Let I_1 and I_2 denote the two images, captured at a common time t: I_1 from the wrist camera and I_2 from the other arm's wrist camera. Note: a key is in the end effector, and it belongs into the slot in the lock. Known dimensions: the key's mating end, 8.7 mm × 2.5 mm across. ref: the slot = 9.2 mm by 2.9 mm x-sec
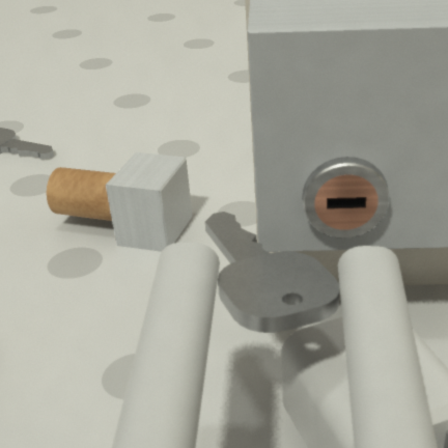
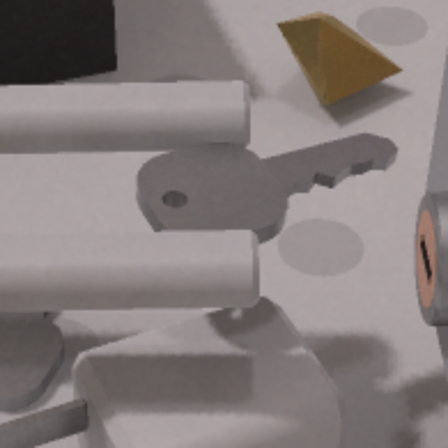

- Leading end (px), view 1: (218, 217)
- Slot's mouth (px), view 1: (346, 202)
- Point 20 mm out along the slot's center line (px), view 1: (354, 251)
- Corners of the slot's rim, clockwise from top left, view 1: (326, 197), (366, 196), (365, 207), (326, 208)
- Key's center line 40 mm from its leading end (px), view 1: (291, 306)
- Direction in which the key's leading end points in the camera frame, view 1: [-0.41, -0.48, 0.78]
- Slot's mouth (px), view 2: (426, 259)
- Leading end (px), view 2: (393, 149)
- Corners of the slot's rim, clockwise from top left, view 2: (422, 231), (432, 272), (429, 287), (420, 245)
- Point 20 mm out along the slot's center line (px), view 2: (292, 261)
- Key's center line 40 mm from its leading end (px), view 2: (175, 207)
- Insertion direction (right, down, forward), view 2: [1.00, -0.02, 0.00]
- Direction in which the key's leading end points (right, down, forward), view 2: [0.91, -0.26, 0.33]
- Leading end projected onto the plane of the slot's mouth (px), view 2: (397, 149)
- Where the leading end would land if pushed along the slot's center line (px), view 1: (218, 215)
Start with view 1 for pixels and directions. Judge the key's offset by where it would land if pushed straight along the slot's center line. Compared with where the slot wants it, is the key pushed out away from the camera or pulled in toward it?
Pushed out
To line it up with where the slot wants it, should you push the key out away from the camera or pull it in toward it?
Pull in
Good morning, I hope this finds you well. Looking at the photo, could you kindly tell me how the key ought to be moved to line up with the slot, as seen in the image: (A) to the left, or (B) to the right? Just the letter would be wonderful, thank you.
B
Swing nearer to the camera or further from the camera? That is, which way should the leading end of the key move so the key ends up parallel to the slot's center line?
Nearer
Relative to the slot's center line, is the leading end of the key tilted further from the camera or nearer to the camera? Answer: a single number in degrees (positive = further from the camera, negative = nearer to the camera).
3.3
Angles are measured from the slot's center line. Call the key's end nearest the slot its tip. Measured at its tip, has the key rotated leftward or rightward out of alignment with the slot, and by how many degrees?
Leftward, 24.0°
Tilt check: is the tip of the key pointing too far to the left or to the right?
left
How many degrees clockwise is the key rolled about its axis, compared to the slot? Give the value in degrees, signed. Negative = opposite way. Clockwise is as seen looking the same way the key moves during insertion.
2.3
